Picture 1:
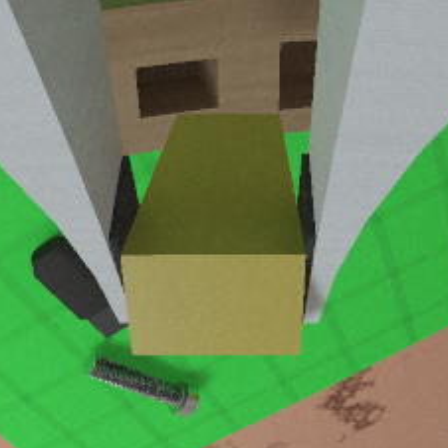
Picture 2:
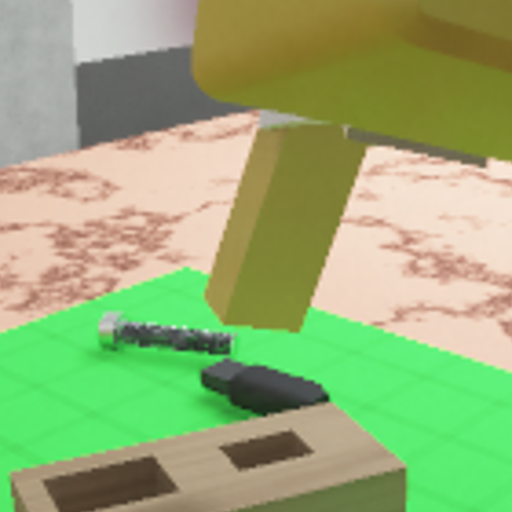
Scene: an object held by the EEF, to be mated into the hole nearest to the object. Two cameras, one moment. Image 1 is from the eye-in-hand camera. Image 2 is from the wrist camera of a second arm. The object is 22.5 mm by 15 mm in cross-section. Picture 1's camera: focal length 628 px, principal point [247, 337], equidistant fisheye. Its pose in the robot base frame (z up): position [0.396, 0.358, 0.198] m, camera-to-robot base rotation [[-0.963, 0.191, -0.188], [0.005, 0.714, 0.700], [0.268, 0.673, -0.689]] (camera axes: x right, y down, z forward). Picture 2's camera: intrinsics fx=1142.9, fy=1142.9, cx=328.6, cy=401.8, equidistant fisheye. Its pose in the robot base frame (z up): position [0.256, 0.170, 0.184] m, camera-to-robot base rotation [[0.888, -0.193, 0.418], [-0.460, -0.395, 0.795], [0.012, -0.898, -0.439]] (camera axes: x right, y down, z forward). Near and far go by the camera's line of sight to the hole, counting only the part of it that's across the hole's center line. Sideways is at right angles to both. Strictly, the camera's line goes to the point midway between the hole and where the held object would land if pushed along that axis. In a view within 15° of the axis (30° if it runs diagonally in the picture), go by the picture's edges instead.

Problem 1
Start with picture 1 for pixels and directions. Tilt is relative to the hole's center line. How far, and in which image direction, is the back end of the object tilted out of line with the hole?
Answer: 10° to the left
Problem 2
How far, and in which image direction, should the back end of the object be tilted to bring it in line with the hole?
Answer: 10° to the right
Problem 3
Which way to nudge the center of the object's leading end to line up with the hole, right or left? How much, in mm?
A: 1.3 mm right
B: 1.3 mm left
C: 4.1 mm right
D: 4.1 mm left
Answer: D
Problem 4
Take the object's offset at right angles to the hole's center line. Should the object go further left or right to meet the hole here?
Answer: left
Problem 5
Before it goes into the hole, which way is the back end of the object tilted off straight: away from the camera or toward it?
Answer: The back end is tilted 15° toward the camera.
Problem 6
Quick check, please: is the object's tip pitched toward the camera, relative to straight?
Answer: No
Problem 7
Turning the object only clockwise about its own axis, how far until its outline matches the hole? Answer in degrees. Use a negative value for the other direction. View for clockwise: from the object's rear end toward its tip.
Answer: -2
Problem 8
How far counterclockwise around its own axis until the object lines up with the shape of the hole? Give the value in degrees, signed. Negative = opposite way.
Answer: 2
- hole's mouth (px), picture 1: [178, 88]
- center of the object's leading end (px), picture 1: [228, 145]
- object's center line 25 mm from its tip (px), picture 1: [225, 183]
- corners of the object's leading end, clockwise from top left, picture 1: [177, 114], [279, 113], [278, 176], [180, 176]
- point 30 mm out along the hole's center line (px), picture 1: [200, 130]
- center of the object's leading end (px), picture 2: [251, 314]
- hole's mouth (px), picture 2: [266, 449]
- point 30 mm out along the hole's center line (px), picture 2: [265, 350]
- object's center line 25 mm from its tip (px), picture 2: [281, 228]
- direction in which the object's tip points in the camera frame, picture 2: [-0.32, 0.84, 0.44]
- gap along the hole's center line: 41.1 mm
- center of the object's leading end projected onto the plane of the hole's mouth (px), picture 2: [254, 454]
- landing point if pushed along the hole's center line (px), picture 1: [192, 83]
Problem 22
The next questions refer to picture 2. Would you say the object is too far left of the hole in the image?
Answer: Yes
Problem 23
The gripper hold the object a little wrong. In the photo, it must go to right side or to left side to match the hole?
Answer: Right side
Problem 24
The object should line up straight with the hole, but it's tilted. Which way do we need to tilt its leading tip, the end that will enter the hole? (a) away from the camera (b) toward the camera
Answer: b
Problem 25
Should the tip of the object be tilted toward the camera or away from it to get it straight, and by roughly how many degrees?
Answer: Toward the camera, 3°
